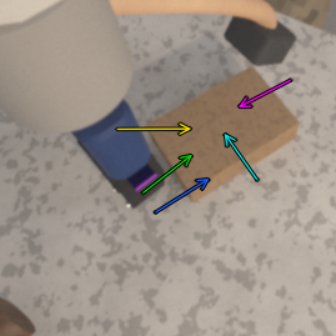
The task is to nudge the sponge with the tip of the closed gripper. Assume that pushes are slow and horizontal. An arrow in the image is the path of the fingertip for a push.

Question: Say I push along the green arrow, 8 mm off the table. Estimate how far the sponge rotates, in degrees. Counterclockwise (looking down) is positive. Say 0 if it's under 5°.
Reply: 0
